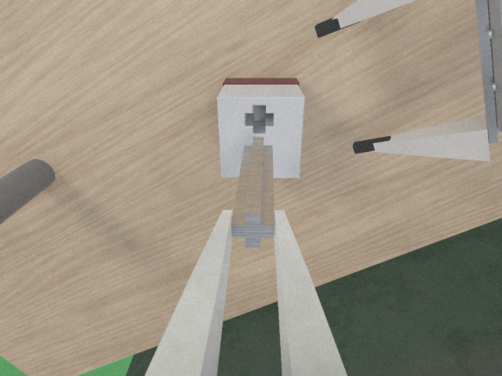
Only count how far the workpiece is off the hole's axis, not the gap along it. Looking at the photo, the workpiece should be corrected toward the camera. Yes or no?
Yes
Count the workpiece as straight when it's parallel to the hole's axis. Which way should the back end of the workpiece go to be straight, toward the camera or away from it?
Toward the camera, by 3°.
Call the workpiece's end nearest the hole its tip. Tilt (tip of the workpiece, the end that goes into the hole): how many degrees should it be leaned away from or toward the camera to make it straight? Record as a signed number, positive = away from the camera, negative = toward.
3°
